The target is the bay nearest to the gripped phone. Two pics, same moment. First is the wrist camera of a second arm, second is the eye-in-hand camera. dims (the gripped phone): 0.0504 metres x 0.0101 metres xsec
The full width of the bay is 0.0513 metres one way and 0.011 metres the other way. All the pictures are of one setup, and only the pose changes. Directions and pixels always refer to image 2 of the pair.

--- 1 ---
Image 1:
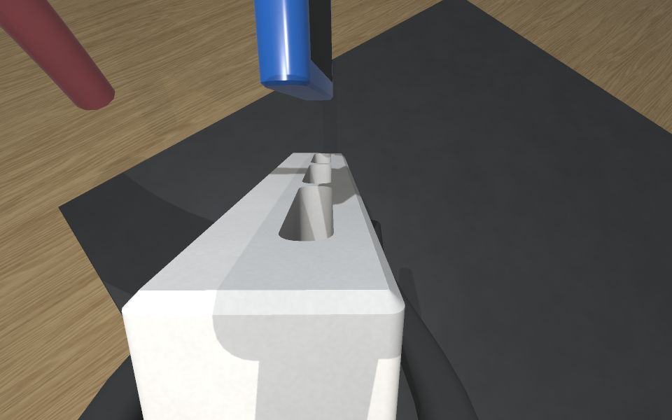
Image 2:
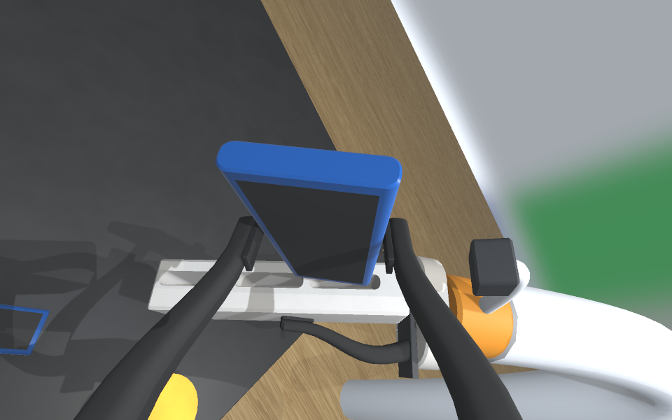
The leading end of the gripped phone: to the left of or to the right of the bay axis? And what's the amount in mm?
left, 8.1 mm
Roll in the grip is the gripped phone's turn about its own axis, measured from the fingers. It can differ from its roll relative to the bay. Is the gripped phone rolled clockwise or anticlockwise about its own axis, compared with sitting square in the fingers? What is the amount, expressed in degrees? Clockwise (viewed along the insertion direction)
clockwise, 7°

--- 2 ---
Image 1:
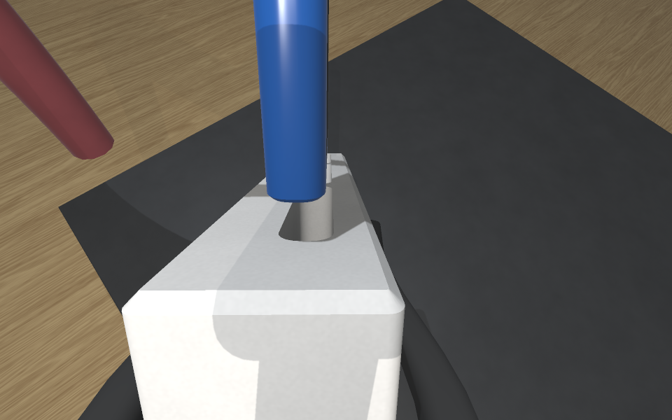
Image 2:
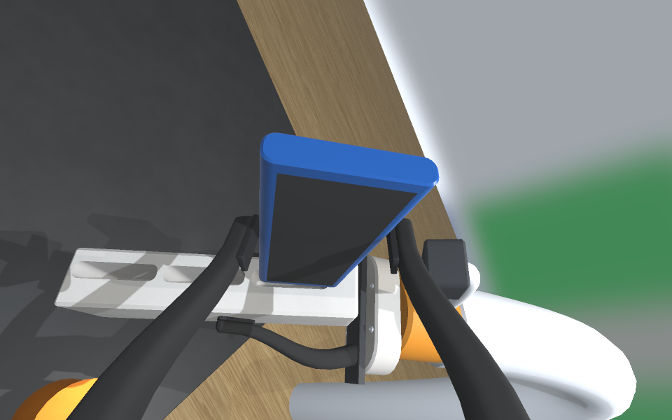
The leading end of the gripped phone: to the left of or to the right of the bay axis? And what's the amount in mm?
right, 6.3 mm
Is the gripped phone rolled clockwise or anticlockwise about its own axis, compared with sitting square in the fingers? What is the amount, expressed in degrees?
0°
